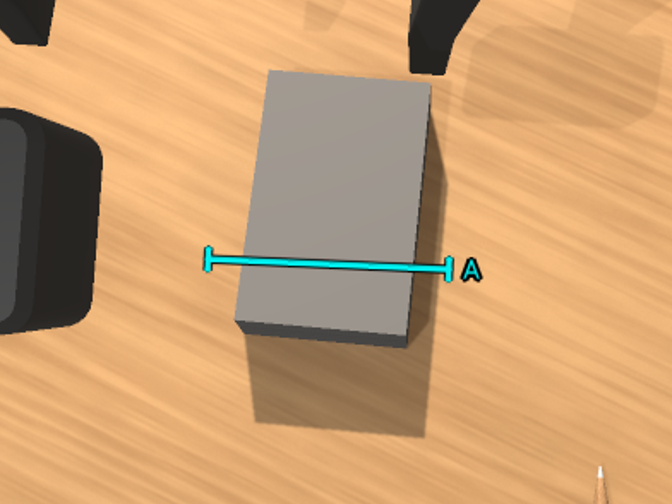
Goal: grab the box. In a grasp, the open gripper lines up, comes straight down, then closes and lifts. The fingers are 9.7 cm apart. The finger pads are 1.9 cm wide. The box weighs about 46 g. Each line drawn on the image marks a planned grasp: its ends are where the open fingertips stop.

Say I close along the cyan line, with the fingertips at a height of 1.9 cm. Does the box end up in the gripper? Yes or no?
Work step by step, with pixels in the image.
Open fingertips: [208, 259] and [448, 269]
Way in: clear.
The fingers overlap it by 0.6 cm from their tips.
Width at the pads: 6.8 cm
Once gripped, the pads press on it head-on.
Weight: about 46 g
Center of mass: [337, 208], 2.6 cm horizontally from the middle of where it's gripped
The pads can hold that.
Answer: Yes
